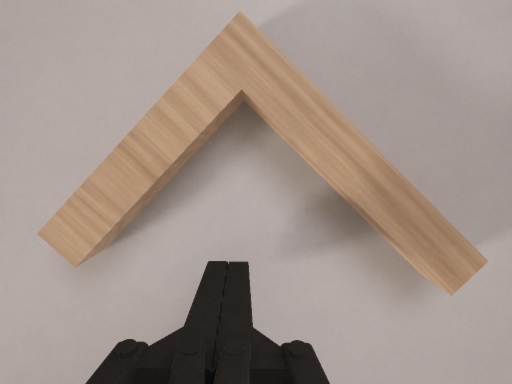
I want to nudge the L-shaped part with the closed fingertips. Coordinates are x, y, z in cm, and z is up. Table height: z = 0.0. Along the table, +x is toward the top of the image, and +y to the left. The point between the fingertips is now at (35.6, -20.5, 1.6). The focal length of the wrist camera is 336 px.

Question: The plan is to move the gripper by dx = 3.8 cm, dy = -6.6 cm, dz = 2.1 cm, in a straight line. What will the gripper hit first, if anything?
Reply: Nothing
